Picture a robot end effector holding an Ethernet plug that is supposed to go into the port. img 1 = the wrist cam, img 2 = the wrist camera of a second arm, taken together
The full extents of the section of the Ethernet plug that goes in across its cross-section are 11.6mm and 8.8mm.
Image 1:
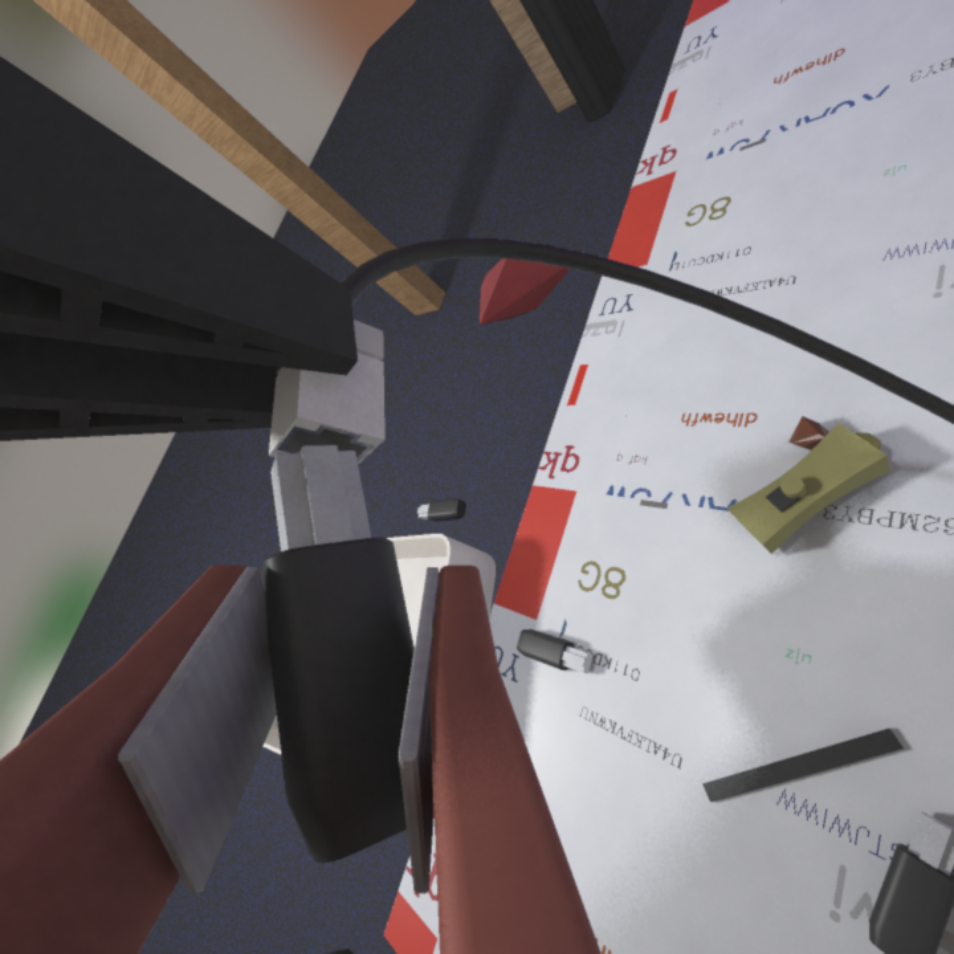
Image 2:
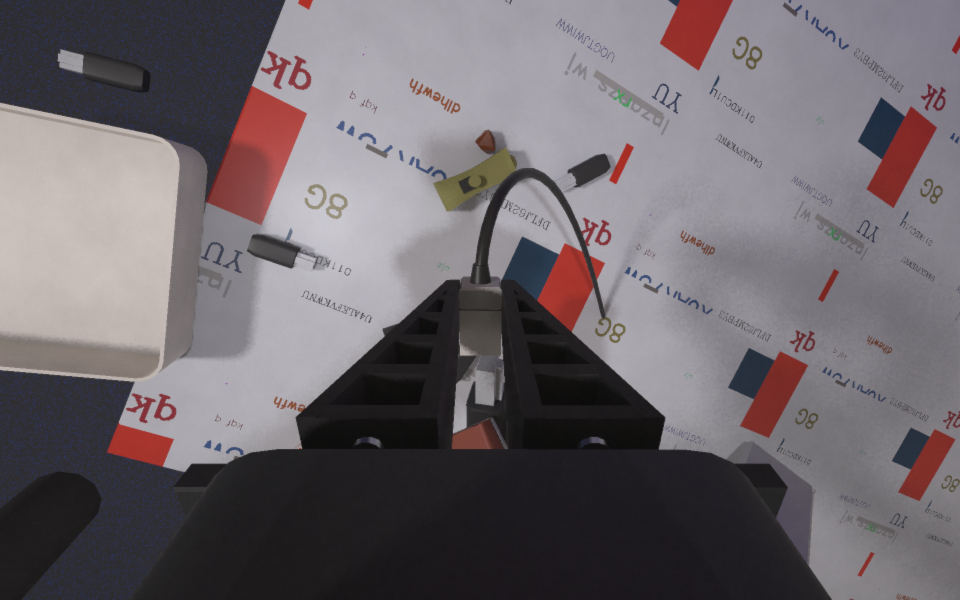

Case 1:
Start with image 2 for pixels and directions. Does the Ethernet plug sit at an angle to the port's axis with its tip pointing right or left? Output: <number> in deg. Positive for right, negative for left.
0
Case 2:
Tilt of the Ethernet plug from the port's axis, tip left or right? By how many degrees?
0°
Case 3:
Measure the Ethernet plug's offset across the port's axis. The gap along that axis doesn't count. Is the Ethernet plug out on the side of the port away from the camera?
No
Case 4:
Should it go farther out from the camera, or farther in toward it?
Farther out from the camera, 3.0 mm.
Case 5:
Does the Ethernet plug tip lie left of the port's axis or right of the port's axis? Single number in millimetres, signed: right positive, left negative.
2.6
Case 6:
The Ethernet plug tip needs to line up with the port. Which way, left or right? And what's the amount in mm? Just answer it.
Left, 2.6 mm
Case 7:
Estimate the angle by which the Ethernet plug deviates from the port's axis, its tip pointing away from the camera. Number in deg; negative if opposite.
-11
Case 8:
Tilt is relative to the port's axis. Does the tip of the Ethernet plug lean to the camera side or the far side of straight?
It leans to the camera side, by 11°.
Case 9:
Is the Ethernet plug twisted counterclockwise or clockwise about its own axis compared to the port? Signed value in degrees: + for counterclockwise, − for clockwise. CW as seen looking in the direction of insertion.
11
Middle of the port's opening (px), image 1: (326, 447)
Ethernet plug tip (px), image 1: (313, 460)
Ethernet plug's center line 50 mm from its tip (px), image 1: (370, 825)
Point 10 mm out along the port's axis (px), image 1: (324, 503)
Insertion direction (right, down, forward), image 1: [-0.09, -0.90, 0.42]
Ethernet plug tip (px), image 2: (487, 361)
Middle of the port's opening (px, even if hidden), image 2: (480, 346)
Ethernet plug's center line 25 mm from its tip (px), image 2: (487, 414)
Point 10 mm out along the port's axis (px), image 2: (480, 372)
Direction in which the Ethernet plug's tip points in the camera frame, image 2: [0.00, -0.87, -0.50]
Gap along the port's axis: 4.3 mm
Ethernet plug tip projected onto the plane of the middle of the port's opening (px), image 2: (488, 350)
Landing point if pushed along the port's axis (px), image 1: (314, 436)
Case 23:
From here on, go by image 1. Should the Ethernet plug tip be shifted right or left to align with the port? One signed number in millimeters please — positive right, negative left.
1.9
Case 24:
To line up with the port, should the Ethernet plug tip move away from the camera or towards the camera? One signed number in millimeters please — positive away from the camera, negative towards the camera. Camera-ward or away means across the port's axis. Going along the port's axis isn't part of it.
3.5
